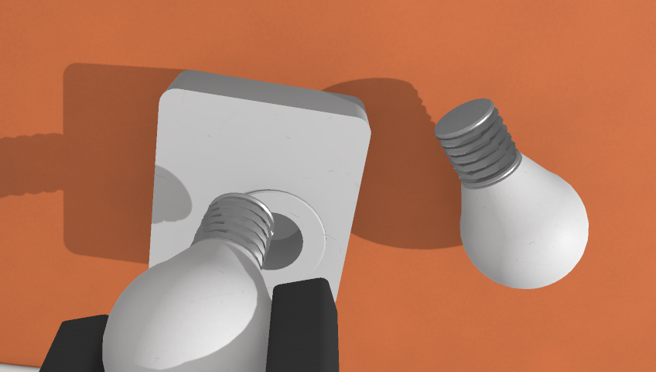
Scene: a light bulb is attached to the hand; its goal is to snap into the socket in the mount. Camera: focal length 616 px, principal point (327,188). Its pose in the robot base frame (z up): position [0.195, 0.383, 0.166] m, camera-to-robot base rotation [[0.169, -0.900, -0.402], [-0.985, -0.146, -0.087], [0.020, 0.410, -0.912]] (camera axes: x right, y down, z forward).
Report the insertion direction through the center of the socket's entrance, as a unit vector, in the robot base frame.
[0.00, 0.00, -1.00]
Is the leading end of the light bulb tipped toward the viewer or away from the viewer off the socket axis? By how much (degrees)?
Toward, 15.1 degrees
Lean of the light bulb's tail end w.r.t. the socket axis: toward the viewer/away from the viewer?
Away
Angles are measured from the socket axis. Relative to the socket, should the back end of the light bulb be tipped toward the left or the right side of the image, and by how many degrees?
Toward the right side, 5.9 degrees
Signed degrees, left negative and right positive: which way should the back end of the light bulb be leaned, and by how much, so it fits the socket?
+5.9°
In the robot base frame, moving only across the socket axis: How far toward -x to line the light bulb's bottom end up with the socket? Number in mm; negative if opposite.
12.5
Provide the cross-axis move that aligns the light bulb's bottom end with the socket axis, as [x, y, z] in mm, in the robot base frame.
[-12.5, -7.8, 0.0]
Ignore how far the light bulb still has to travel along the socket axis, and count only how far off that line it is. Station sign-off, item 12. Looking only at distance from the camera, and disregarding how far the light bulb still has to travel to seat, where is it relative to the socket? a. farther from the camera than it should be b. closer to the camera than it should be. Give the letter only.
b
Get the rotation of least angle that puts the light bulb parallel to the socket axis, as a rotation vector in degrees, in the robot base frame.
[6, 15, 0]
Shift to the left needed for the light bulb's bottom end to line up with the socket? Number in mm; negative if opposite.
-8.2
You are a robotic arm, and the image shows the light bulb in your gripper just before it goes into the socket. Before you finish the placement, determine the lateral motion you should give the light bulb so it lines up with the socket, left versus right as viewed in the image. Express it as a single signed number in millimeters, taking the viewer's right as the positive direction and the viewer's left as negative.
+8.2 mm
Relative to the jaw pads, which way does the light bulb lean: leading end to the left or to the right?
Right
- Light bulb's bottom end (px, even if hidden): (241,218)
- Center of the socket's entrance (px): (270,241)
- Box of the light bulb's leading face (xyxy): [210, 192, 272, 241]
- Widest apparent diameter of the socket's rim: 66 px
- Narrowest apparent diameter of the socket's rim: 57 px
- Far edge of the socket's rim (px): (264,269)
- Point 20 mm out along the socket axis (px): (264,282)
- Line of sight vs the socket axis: 29.4 degrees
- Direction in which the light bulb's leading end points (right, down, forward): [0.13, -0.61, 0.78]
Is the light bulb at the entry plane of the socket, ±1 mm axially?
No
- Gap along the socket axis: 12.6 mm
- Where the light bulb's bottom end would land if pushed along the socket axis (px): (246,196)
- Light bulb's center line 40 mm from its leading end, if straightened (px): (217,318)
